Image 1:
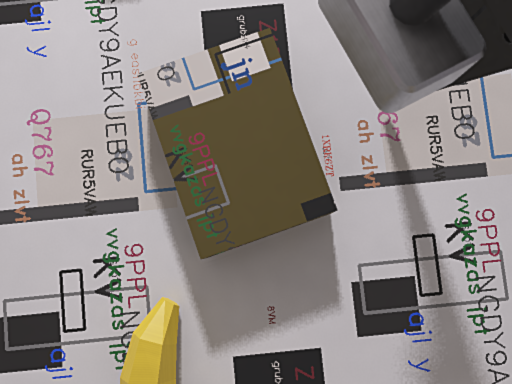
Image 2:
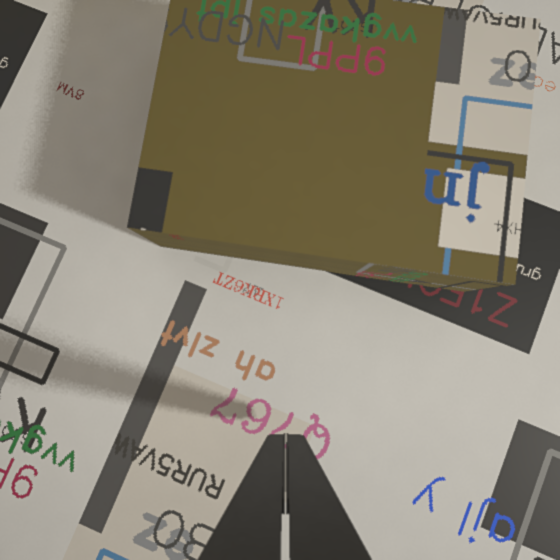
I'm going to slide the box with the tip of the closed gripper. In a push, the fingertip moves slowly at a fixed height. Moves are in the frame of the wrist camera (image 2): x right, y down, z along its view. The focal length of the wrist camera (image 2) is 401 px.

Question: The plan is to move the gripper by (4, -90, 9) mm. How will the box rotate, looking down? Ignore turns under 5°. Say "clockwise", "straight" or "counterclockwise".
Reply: clockwise
